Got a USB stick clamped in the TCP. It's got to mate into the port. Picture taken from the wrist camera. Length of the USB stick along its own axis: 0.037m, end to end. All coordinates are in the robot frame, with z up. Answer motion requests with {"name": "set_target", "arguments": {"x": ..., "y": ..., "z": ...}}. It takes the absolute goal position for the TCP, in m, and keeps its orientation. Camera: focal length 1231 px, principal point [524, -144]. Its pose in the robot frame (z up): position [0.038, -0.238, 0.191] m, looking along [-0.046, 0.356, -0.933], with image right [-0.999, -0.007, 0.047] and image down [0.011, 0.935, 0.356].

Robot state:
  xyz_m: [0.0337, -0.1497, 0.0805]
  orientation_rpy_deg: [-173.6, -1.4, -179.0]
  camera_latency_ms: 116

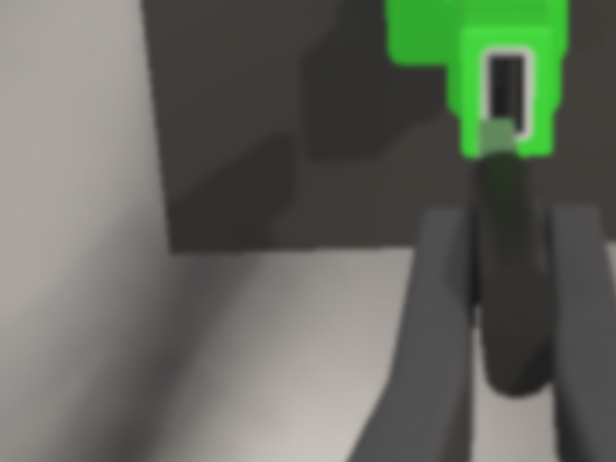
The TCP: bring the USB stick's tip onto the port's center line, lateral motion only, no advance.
{"name": "set_target", "arguments": {"x": 0.0319, "y": -0.1521, "z": 0.0805}}
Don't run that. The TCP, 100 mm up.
{"name": "set_target", "arguments": {"x": 0.0337, "y": -0.1497, "z": 0.1805}}
